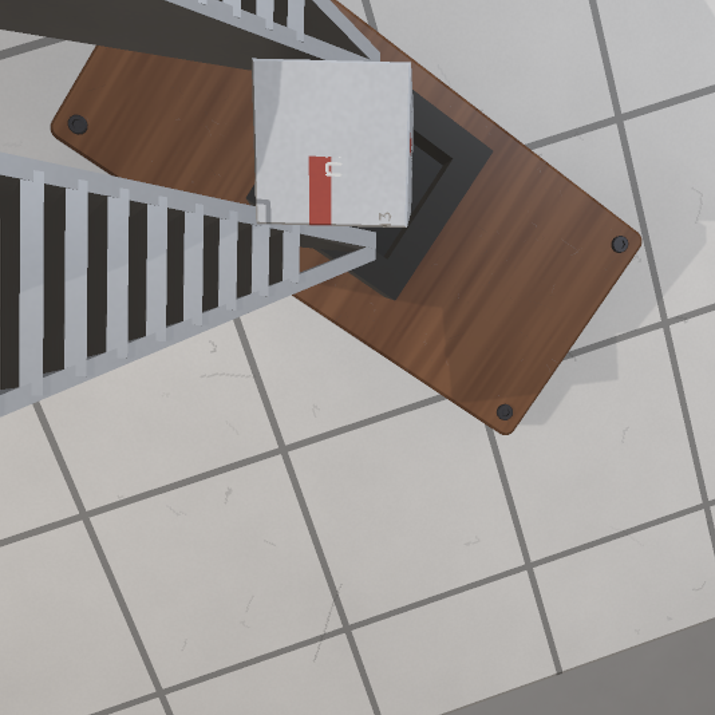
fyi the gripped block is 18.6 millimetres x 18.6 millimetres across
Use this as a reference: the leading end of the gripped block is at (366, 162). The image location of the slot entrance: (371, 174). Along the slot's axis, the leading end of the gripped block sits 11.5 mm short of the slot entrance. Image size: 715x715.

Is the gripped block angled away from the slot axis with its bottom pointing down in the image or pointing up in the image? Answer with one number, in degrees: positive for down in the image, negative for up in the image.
-5
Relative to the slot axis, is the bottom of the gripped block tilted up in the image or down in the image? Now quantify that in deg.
up, 5 degrees
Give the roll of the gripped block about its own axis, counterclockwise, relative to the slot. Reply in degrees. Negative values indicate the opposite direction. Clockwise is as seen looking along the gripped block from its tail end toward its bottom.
33
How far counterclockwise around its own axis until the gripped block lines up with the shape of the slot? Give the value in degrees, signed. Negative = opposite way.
-33
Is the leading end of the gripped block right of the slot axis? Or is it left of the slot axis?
left
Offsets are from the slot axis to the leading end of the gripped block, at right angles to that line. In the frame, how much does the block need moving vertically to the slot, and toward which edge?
1 mm, toward the bottom edge
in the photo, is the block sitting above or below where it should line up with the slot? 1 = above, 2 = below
1
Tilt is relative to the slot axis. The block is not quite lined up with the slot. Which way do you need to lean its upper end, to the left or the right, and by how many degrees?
To the right, 8°
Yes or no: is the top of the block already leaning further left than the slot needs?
yes
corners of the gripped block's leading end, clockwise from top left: (320, 111), (413, 114), (411, 211), (321, 209)
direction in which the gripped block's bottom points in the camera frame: [0.01, -0.31, 0.95]
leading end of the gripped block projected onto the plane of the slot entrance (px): (362, 168)
